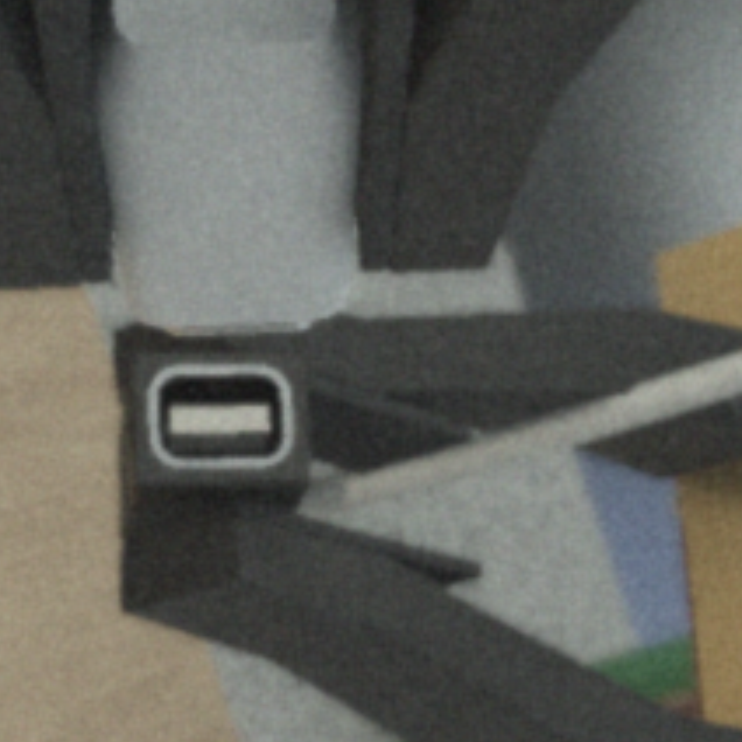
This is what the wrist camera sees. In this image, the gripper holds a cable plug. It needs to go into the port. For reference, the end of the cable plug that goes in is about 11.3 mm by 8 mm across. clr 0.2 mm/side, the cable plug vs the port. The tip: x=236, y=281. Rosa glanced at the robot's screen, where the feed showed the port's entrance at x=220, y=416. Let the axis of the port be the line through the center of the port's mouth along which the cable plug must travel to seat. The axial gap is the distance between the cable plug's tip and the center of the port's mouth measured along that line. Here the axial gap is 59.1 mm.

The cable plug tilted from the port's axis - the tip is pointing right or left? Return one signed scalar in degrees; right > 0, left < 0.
7
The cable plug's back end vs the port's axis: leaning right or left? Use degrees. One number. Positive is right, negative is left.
-7
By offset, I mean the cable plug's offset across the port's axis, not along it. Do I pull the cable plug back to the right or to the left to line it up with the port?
right
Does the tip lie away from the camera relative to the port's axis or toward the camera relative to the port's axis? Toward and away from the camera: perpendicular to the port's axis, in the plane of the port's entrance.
Toward
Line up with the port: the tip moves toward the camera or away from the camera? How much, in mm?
11.4 mm away
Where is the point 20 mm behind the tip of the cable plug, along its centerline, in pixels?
x=230, y=145
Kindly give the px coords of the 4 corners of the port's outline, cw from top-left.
x=156, y=374, x=281, y=373, x=285, y=458, x=159, y=460
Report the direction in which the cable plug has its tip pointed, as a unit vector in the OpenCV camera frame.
[-0.01, 0.35, 0.93]
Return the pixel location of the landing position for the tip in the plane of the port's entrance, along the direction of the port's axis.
x=175, y=527
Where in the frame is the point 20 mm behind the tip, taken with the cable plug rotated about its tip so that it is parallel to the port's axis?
x=268, y=155
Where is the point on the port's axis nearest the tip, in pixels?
x=296, y=139
